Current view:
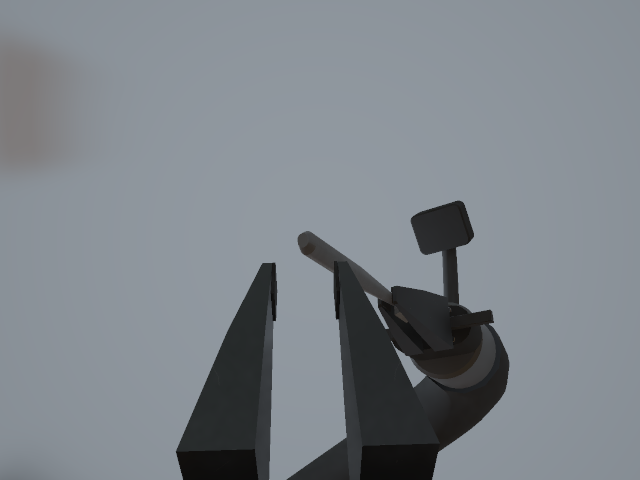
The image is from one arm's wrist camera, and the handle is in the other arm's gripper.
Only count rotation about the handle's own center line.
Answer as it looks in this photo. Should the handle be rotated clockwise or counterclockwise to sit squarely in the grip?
Clockwise
